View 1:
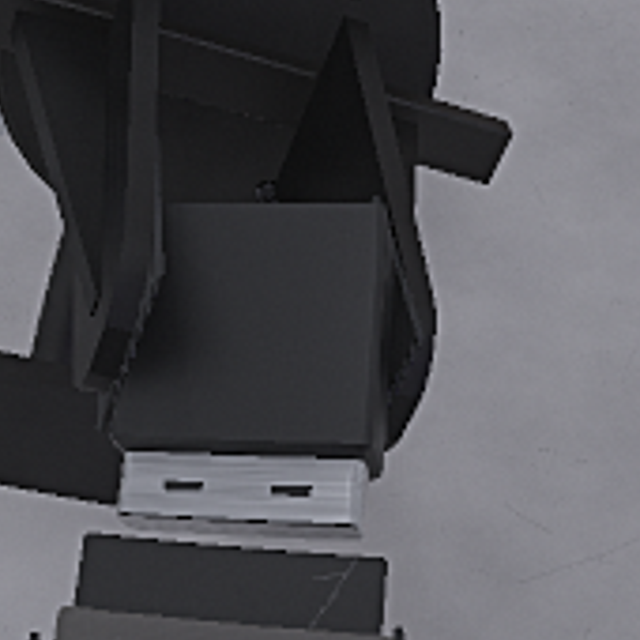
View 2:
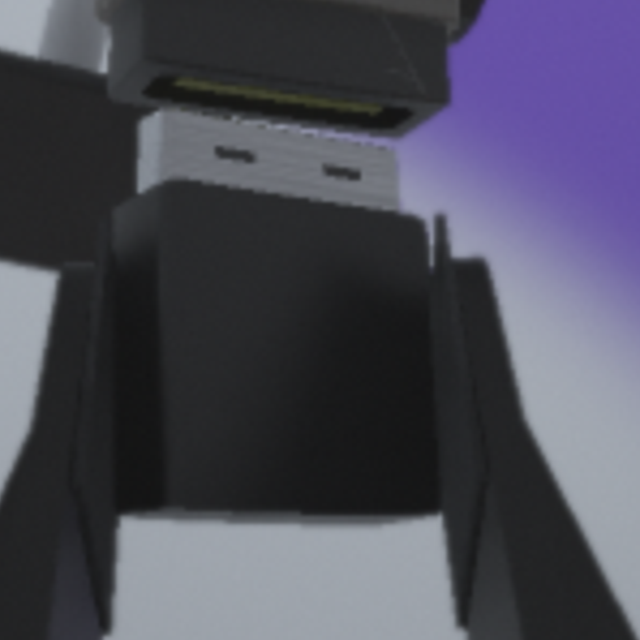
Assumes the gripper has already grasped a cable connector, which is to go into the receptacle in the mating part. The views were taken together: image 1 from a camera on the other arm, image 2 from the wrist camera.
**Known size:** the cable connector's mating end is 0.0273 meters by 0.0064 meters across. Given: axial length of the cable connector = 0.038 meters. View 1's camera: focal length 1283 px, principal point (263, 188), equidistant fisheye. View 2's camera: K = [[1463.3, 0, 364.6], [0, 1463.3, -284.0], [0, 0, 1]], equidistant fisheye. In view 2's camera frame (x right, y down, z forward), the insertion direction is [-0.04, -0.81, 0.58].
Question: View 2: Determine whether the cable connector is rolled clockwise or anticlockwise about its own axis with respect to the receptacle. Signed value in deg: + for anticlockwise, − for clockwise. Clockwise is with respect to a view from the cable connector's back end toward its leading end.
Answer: -7

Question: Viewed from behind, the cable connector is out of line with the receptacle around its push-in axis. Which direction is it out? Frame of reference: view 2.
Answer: Clockwise

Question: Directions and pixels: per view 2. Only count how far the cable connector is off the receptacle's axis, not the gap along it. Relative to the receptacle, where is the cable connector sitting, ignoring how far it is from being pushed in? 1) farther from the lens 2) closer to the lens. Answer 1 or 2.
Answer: 1

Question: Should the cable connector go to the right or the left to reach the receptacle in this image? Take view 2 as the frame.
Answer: The right

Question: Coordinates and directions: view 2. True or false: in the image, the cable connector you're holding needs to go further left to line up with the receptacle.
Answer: False

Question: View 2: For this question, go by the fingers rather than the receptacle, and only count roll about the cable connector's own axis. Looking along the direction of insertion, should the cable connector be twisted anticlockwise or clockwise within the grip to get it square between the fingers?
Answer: anticlockwise
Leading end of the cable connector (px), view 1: (238, 529)
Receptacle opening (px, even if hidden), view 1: (238, 558)
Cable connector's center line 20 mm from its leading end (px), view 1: (257, 362)
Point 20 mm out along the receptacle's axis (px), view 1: (256, 392)
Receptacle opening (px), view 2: (281, 104)
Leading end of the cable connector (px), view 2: (272, 138)
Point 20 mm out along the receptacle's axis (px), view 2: (285, 300)
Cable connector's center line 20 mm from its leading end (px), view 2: (276, 333)
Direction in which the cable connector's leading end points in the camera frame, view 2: [-0.04, -0.81, 0.58]
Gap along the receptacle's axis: 3 mm
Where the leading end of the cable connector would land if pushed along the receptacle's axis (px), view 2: (271, 111)
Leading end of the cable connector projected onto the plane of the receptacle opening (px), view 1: (236, 553)
